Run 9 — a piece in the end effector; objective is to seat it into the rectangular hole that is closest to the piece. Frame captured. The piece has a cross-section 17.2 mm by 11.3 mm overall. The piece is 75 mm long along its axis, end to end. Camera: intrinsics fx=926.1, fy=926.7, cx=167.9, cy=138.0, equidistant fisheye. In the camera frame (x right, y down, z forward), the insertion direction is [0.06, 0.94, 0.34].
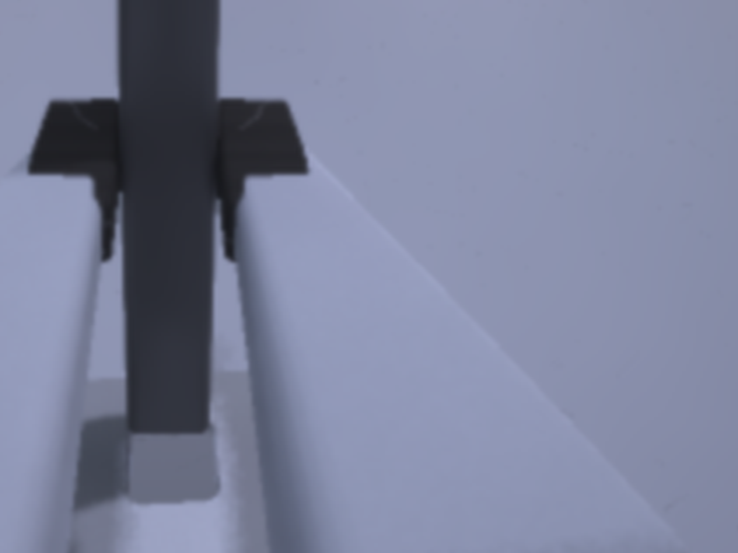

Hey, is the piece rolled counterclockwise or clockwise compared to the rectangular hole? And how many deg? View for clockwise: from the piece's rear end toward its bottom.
clockwise, 1°
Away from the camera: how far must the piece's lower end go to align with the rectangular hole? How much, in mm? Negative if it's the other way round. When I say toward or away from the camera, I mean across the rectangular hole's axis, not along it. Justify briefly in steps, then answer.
Bottom at (168, 395), rectangular hole at (171, 459)
Gap along the axis ≈ 8.1 mm
Pushed straight in, it lands at (171, 439)
Its miss has a component of 19.5 px farther from the camera
Scale that way ≈ 4.3 px/mm
Offset = 19.5 / 4.3 = 4.5 mm
Final answer: -4.5
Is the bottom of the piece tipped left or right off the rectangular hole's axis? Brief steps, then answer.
Bottom at (168, 395)
50 mm back along its center line: (168, 53)
If it were straight, that would be at (141, 50)
The difference has a component of 26.4 px right
At about 8.4 px/mm, that's 26.4 / 8.4 = 3.1 mm
Its rear end leans asin(3.1 / 50) = 4° that way, so its bottom points left
Final answer: left
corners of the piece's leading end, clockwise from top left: (130, 360), (206, 360), (210, 434), (126, 434)
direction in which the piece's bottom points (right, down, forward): [0.00, 0.93, 0.37]
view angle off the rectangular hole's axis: 50°
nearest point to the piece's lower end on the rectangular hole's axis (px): (168, 414)
